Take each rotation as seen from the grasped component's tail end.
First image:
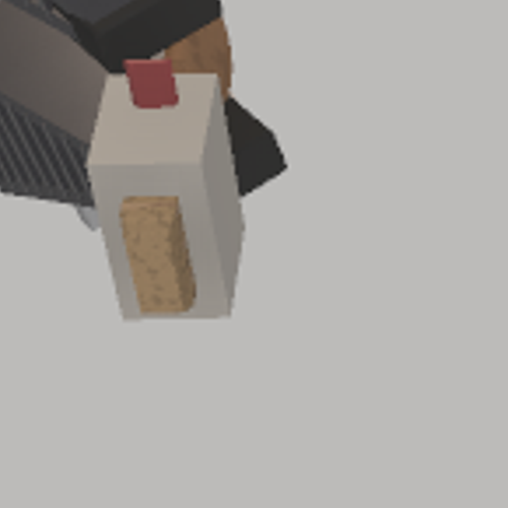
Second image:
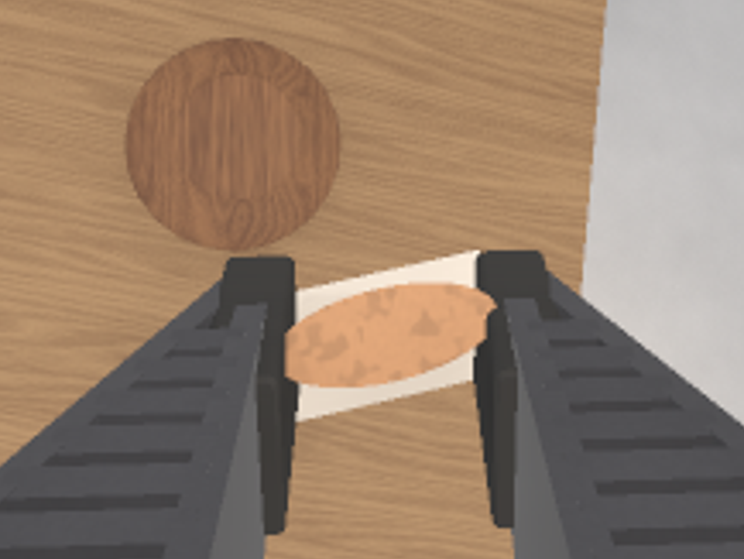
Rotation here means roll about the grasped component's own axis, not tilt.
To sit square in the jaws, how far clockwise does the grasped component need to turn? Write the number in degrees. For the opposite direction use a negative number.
11

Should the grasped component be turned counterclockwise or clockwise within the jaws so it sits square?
clockwise
